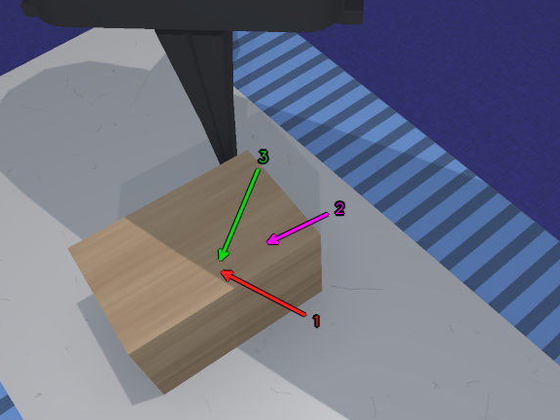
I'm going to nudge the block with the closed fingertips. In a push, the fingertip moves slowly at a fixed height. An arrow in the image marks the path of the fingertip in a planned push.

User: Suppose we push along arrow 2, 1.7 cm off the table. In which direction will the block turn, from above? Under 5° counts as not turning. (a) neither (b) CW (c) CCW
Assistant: a
